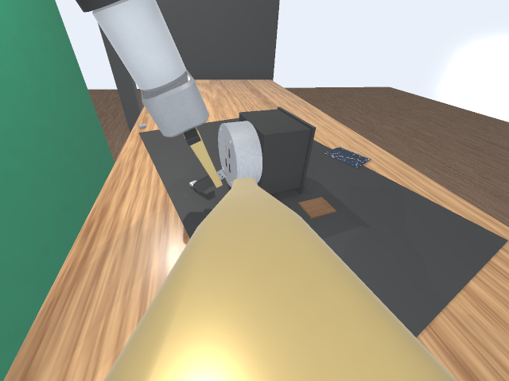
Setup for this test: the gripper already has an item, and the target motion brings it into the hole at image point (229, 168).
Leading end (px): x=224, y=172
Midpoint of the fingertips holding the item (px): x=216, y=180
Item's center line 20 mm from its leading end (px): x=212, y=179
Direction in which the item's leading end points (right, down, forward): [0.87, -0.47, -0.15]
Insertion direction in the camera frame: [0.92, -0.20, 0.34]
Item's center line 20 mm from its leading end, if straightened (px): x=209, y=175
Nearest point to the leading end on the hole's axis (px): x=221, y=169
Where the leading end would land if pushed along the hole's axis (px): x=233, y=171

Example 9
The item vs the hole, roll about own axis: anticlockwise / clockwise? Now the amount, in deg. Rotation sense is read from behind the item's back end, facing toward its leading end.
Unclear from this view: probably between 24° clockwise and 29° anticlockwise. I'd look again from closer, or from another side.

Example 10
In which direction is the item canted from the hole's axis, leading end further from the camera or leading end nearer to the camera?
Nearer

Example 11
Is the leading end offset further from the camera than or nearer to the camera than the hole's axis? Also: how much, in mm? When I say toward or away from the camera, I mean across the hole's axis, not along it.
Hard to tell from this view: probably between 31 mm nearer and 8 mm nearer. A closer look or another angle would help.
